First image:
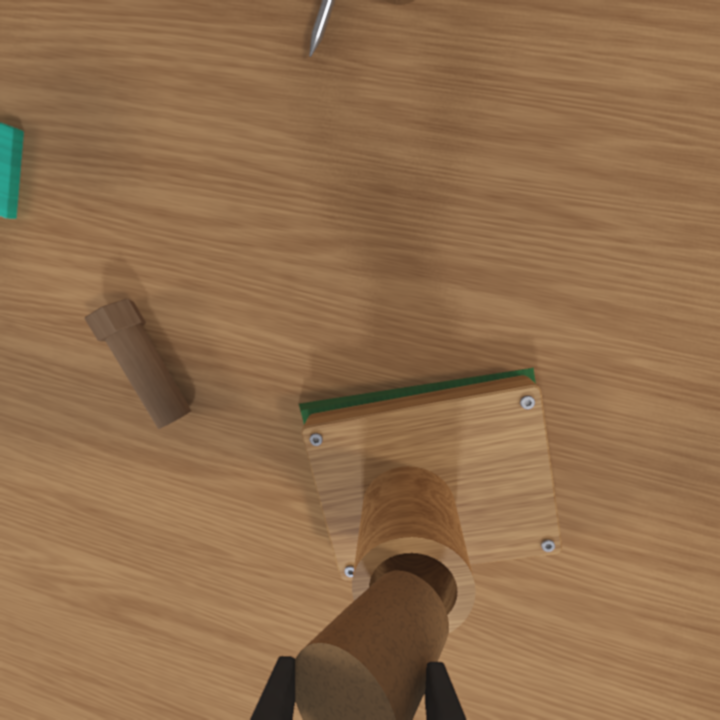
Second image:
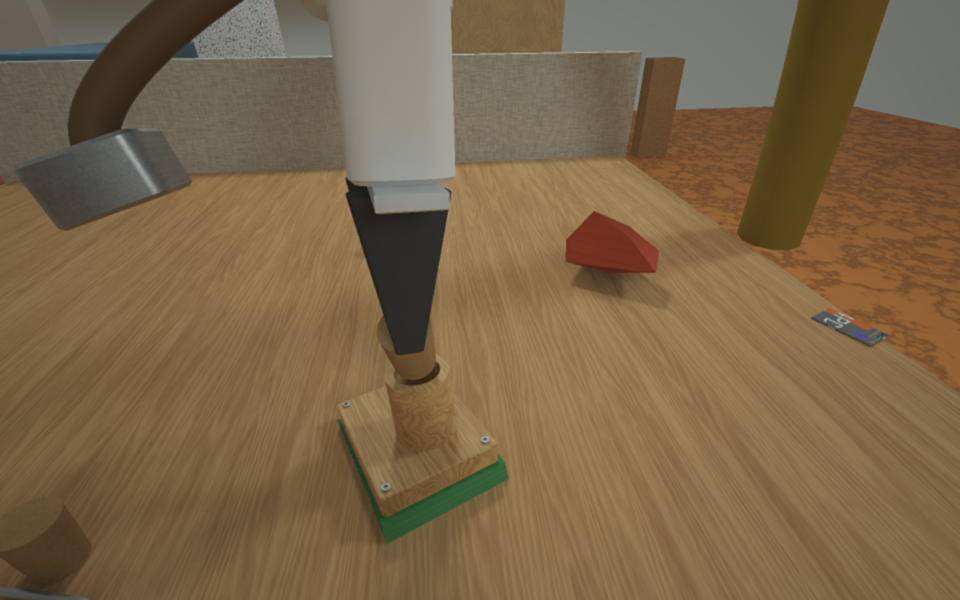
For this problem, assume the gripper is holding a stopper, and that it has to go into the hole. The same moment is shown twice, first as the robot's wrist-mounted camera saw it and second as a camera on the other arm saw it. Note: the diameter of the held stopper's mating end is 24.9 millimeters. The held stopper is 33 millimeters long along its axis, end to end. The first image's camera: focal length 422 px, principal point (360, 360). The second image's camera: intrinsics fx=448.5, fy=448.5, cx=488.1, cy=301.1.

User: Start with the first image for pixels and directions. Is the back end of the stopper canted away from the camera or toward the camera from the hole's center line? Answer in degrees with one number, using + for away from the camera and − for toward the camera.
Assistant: -9
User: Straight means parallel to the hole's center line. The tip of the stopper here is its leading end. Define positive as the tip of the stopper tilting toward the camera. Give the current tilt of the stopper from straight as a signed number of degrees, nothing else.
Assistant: -9
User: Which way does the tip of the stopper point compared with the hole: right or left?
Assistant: Right
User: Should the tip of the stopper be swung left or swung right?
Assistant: It should be swung left.
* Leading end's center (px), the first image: (409, 612)
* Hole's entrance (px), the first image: (412, 590)
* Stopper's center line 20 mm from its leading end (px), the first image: (372, 663)
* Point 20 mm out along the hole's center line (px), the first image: (415, 653)
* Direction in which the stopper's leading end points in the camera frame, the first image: [0.52, -0.09, 0.85]
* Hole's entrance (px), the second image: (417, 371)
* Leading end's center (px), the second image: (415, 360)
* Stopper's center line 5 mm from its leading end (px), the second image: (413, 356)
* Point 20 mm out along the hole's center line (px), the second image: (412, 340)
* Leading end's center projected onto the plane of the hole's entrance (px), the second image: (417, 372)
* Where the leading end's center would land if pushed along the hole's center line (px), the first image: (408, 589)
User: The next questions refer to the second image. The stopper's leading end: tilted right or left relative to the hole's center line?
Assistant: Right
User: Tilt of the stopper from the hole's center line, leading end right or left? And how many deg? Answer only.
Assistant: 5° right
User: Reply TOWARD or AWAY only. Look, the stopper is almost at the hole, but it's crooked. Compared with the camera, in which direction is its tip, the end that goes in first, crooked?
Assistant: AWAY
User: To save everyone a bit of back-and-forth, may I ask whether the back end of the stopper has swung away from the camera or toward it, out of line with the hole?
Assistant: Toward
